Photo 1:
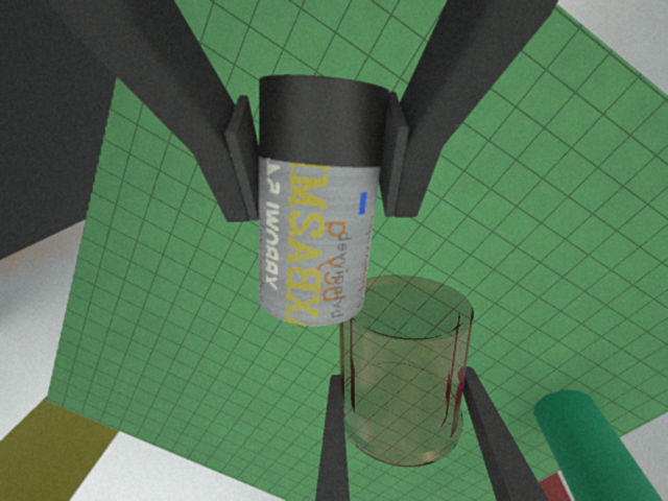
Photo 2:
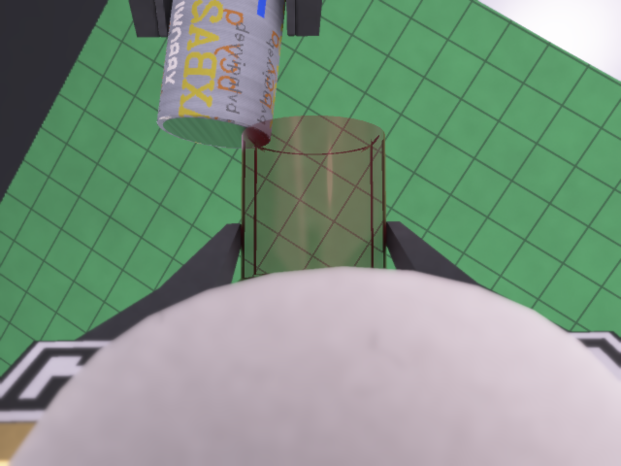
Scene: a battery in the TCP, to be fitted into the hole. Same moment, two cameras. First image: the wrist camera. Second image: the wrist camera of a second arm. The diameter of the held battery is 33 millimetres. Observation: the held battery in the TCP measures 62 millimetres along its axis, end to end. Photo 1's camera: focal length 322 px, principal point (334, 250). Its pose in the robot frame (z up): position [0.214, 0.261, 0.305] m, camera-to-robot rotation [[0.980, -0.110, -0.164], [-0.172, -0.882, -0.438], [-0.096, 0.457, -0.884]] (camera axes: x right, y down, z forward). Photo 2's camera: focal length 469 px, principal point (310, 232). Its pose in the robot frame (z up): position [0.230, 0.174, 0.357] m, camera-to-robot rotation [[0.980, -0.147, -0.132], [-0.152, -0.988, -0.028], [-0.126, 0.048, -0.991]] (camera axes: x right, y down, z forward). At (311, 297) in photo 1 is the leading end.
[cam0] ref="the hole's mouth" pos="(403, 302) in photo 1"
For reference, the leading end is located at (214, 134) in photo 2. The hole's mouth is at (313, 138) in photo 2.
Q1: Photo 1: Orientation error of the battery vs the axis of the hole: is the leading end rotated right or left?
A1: Left
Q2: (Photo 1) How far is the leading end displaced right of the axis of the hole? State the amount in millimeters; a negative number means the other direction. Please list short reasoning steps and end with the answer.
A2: Leading end at (311, 297), hole at (403, 302)
Gap along the axis ≈ 1.7 mm
Pushed straight in, it lands at (311, 302)
Its miss has a component of 91.7 px left
Scale that way ≈ 3.14 px/mm
Offset = 91.7 / 3.14 = 29.2 mm
Answer: -29.2
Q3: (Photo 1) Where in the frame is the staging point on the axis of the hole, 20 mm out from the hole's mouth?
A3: (407, 242)
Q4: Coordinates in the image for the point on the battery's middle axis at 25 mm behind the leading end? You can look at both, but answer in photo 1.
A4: (316, 222)
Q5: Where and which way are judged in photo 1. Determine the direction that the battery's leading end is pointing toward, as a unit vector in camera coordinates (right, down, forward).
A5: [-0.08, 0.94, 0.34]
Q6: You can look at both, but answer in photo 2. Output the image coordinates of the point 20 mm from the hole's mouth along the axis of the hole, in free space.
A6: (313, 71)
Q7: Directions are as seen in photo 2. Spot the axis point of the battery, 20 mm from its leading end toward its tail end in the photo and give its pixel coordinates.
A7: (222, 69)
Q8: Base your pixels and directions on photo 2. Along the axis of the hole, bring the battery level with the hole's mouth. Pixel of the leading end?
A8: (214, 139)
